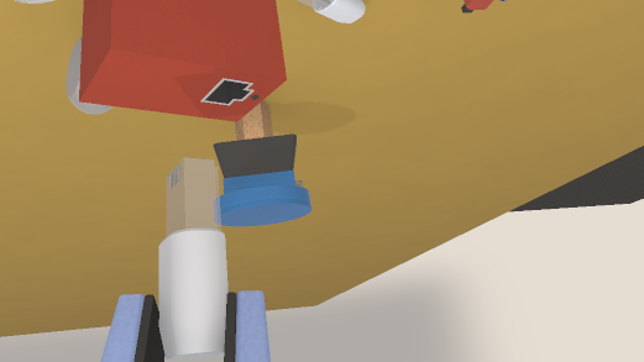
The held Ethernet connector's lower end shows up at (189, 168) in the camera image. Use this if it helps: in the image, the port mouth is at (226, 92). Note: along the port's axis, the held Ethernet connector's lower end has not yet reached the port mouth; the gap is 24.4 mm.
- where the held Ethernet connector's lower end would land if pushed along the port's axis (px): (184, 67)

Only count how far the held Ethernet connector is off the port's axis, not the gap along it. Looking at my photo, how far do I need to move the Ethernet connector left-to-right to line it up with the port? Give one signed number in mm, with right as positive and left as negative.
+9.7 mm

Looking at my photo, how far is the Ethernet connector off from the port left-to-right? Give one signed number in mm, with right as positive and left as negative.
-9.7 mm

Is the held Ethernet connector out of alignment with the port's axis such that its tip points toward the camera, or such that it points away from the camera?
away
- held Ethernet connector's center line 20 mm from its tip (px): (192, 264)
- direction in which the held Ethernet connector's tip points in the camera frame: [-0.10, -0.87, 0.49]

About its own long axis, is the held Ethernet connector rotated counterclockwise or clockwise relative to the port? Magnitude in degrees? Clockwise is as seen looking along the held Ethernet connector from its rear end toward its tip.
3.3 deg counterclockwise

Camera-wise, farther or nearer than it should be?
Nearer

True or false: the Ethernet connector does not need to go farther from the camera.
False
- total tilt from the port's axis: 2.8 deg
